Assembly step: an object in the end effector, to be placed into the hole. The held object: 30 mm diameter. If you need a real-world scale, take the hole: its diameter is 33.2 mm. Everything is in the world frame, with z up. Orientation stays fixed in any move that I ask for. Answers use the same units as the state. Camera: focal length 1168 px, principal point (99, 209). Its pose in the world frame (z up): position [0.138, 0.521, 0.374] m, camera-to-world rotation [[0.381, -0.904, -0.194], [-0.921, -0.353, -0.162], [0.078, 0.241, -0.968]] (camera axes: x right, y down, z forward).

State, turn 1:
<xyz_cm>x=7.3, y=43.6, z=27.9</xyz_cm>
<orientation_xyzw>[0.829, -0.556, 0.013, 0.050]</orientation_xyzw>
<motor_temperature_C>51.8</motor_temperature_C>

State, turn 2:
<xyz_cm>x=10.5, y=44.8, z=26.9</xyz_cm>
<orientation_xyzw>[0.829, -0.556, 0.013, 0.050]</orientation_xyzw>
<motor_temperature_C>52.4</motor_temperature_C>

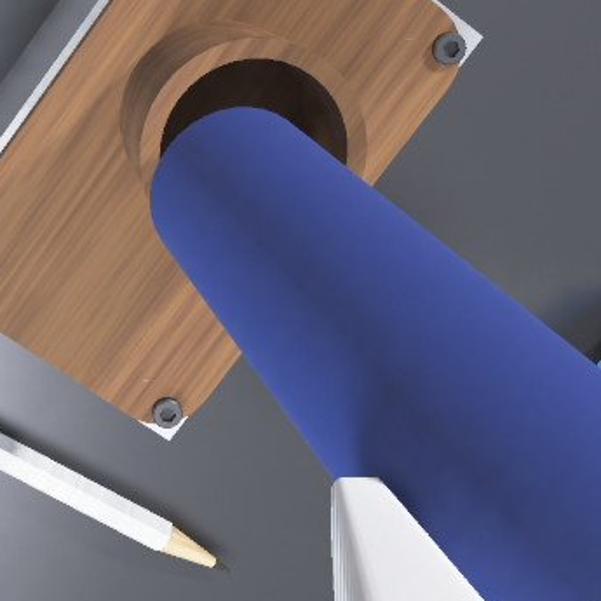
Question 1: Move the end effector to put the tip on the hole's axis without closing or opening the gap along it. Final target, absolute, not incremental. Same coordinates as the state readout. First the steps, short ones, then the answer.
Now at x=10.5, y=44.8, z=26.9
Move by x=0.7, y=-0.2, z=0.0
x: 10.5 + 0.7 = 11.2
y: 44.8 - 0.2 = 44.6
z: 26.9 + 0.0 = 26.9
=> x=11.2, y=44.6, z=26.9
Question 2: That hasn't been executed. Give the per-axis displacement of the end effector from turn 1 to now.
x=3.2, y=1.2, z=-1.0
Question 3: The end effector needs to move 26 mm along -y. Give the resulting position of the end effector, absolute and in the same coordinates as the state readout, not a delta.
x=10.5, y=42.2, z=26.9
